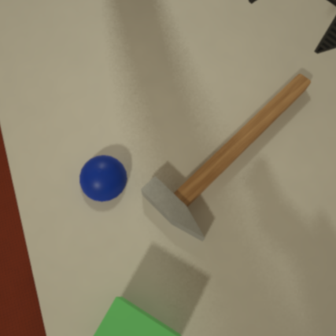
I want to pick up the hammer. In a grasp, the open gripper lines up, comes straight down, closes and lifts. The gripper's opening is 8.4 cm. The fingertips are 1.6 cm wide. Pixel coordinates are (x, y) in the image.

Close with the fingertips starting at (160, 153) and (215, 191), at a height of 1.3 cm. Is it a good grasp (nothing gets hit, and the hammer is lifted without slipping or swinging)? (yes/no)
yes
